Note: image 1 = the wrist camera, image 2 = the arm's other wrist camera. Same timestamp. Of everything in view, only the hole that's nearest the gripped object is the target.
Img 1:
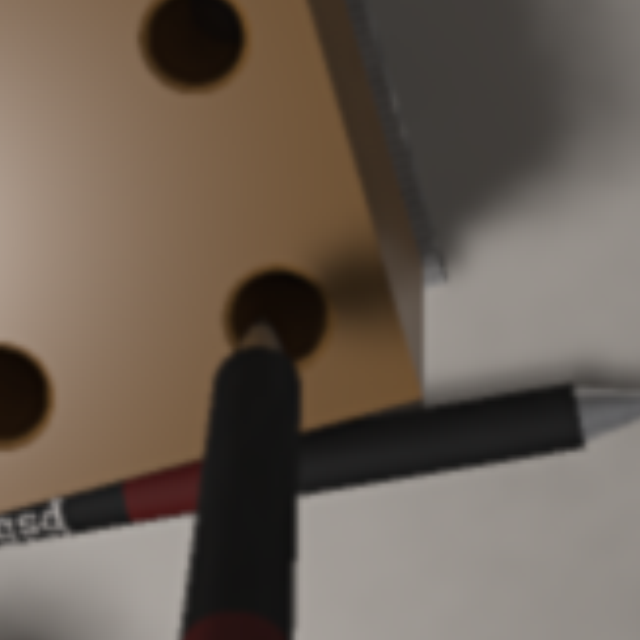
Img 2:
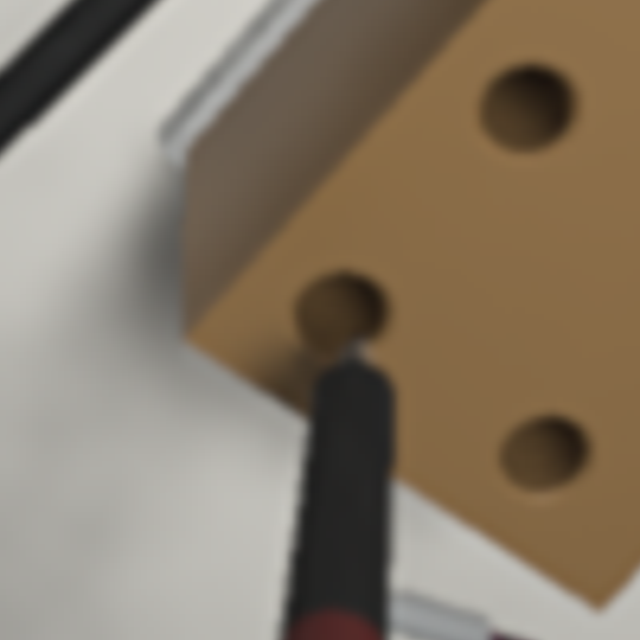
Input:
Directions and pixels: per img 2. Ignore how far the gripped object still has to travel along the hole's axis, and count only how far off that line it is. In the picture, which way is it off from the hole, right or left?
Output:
right
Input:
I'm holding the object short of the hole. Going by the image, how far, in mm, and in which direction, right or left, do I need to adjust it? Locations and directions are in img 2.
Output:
1.7 mm, left
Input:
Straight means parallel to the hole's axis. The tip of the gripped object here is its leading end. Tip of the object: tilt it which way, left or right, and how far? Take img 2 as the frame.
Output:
7° to the left
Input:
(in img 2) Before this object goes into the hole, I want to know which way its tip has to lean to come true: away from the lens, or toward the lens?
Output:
Toward the lens
